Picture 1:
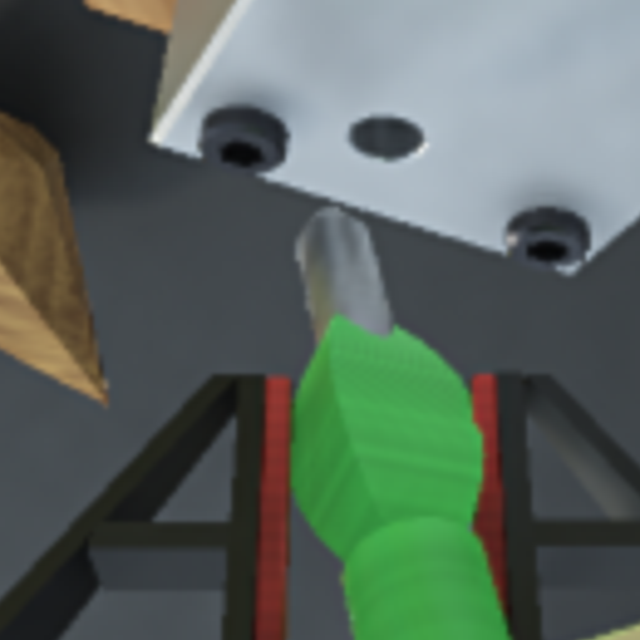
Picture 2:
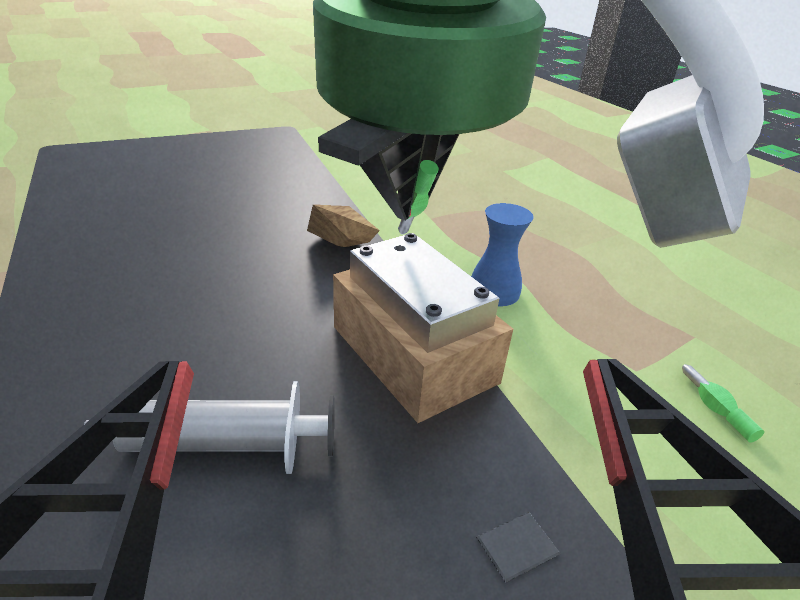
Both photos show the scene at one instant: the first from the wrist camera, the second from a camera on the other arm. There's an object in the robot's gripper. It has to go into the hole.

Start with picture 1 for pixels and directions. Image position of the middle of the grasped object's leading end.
(328, 224)
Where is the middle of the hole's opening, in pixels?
(386, 139)
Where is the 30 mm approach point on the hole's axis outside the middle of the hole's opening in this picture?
(350, 538)
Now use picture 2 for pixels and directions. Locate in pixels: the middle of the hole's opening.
(400, 248)
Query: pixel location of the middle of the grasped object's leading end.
(402, 232)
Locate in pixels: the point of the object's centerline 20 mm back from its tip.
(413, 205)
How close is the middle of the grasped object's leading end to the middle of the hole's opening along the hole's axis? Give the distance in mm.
6.5 mm
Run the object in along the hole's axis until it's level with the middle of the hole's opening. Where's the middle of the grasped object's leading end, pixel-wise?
(401, 244)
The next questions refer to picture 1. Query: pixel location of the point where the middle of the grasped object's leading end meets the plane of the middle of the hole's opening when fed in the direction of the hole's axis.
(336, 148)
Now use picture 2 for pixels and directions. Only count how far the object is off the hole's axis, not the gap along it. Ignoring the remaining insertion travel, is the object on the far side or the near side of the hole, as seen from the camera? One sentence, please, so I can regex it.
It is on the far side.
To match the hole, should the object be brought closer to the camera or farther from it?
Closer
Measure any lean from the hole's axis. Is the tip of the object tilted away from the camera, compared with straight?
Yes
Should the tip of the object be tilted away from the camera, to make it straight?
No
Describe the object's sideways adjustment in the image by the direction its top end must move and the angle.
Left, 12.0°
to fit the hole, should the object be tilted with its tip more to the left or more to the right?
right
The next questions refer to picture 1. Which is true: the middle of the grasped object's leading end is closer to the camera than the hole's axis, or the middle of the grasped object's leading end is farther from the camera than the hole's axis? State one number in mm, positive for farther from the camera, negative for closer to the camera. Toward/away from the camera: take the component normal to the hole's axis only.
1.8
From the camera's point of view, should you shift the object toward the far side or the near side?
The near side
